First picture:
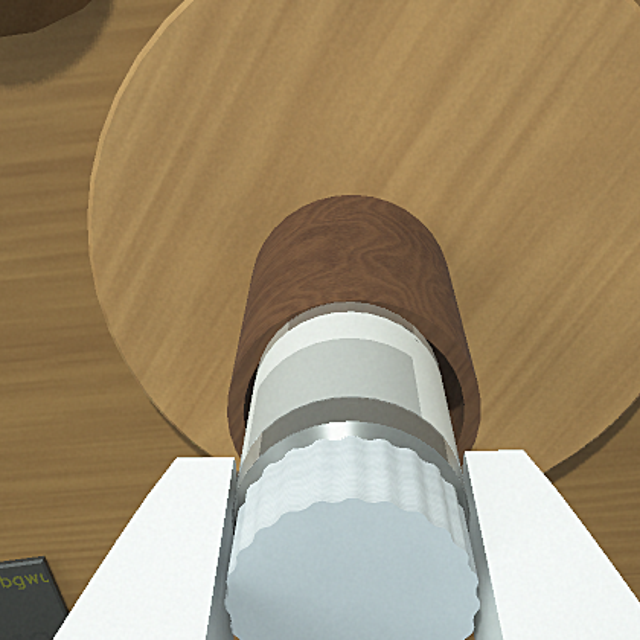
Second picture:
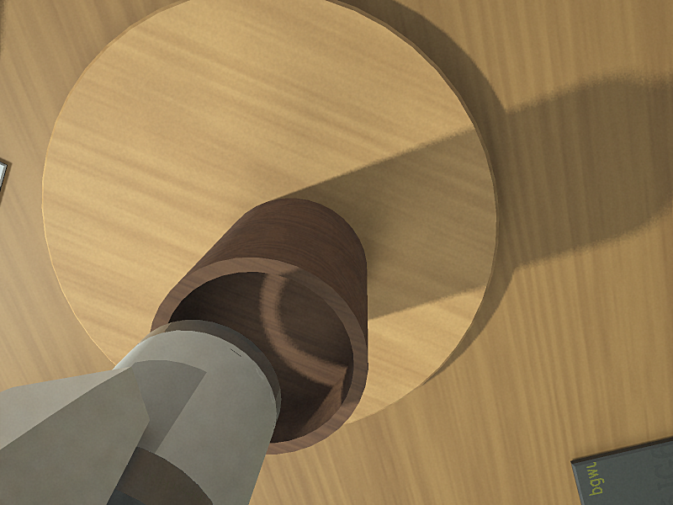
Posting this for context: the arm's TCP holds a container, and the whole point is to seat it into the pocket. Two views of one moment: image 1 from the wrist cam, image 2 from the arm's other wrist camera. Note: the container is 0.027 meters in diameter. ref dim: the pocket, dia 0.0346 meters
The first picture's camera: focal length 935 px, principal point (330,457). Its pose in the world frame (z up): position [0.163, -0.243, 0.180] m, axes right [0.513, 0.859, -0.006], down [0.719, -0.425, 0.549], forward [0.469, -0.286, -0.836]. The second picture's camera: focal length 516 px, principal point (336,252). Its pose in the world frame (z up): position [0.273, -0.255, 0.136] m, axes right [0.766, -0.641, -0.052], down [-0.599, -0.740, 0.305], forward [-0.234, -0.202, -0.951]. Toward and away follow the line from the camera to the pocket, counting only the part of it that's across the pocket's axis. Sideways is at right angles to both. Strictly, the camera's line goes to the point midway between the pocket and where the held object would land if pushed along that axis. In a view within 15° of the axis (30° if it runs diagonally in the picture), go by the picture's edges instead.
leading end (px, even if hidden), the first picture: (348,383)
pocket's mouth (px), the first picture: (353,417)
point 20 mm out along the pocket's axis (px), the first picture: (355,491)
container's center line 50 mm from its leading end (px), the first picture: (352,597)
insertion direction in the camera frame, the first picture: [0.01, -0.55, 0.84]
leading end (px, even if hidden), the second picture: (207,385)
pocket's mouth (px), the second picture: (257,362)
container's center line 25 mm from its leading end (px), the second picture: (140,493)
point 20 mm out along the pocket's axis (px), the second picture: (229,433)
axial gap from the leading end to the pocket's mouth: 4 mm
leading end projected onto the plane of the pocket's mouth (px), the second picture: (213,372)
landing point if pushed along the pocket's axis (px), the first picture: (347,370)
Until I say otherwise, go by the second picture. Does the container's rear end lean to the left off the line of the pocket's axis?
yes
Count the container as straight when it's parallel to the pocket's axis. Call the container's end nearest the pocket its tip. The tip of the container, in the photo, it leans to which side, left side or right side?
right
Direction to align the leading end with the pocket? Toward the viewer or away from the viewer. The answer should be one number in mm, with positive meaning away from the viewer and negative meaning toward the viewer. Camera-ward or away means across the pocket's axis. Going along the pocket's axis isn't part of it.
-6
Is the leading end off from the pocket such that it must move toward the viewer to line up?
yes
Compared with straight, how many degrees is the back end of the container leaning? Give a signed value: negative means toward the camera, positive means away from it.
+2°
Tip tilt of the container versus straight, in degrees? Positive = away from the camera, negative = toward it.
-2°
